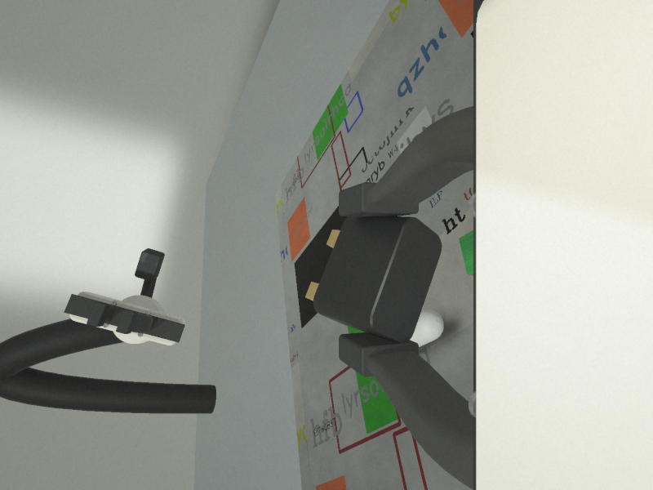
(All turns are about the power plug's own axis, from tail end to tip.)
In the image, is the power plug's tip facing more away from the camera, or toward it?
Away
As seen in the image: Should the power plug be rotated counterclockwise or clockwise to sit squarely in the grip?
Counterclockwise
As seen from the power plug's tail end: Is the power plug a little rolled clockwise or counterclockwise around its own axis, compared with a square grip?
Clockwise
